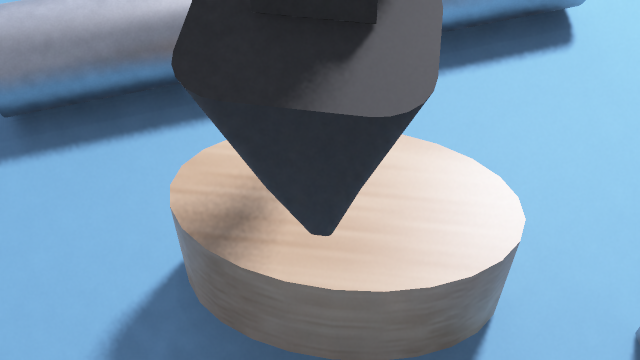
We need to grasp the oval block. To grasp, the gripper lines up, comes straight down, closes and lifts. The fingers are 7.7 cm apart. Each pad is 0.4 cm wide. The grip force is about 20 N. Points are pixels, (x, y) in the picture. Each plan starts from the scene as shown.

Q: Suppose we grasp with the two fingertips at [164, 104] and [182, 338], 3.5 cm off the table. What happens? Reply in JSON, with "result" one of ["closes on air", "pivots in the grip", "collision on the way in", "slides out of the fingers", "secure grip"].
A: {"result": "slides out of the fingers"}

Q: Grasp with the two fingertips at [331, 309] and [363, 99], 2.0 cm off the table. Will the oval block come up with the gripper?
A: No
